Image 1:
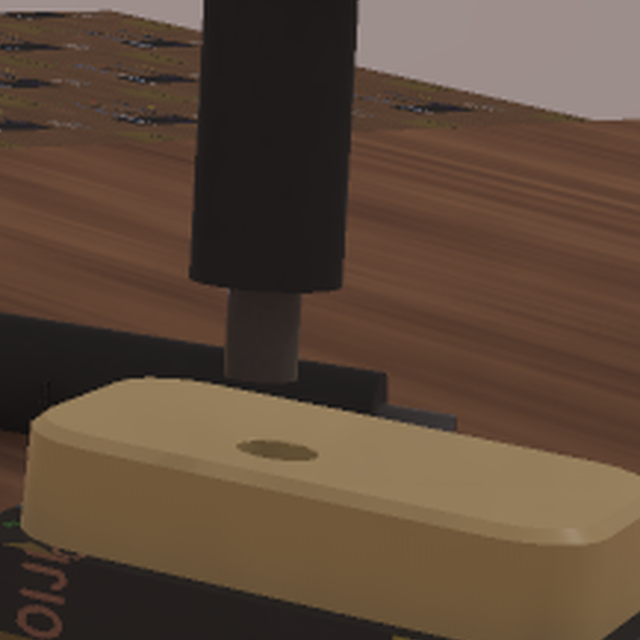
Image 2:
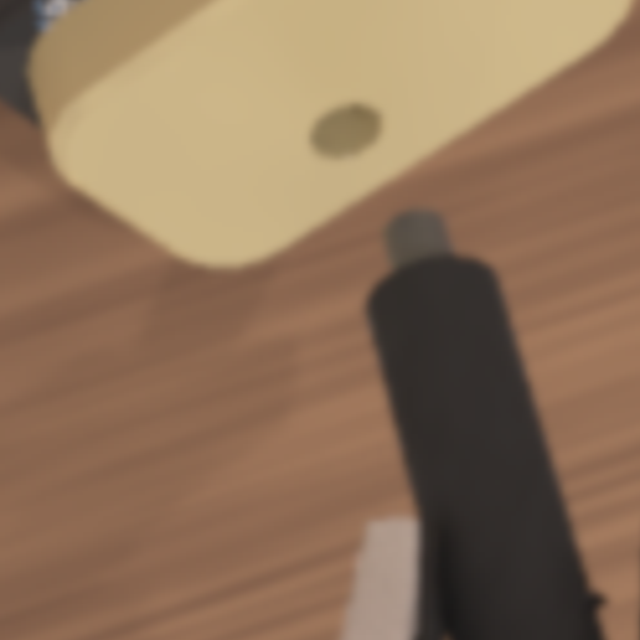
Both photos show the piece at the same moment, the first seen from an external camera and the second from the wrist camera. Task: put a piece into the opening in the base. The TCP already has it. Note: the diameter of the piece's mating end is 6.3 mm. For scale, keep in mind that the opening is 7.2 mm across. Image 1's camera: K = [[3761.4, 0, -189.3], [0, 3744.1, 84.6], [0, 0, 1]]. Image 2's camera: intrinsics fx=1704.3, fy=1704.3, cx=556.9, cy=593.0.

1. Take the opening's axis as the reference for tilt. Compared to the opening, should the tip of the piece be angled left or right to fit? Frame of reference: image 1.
Left.
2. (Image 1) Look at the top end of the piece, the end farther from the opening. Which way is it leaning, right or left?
Left
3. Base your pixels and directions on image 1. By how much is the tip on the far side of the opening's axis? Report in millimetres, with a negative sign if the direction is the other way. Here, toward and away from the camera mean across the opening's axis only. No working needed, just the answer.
-7
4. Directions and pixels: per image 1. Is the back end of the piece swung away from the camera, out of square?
Yes
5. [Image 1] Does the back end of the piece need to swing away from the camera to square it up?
No
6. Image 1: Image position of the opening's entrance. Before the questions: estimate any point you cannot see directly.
(277, 449)
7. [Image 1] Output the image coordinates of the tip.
(260, 377)
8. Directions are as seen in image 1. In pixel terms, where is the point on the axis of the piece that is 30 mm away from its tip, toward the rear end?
(279, 28)
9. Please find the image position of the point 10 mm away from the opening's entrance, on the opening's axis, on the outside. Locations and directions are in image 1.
(289, 338)
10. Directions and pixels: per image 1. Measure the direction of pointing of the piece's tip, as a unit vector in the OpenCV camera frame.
[-0.04, 1.00, 0.08]
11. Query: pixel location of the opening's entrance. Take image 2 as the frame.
(346, 133)
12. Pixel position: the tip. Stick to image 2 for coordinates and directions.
(413, 228)
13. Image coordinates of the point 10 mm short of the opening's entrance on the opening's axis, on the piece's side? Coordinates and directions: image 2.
(377, 214)
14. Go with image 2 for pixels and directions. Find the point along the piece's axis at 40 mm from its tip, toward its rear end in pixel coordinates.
(514, 595)
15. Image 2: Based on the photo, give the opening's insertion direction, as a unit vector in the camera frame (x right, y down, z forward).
[-0.33, -0.85, 0.40]
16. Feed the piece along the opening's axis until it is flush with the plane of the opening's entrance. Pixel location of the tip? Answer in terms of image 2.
(389, 167)
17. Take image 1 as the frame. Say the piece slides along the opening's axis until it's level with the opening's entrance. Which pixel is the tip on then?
(250, 465)
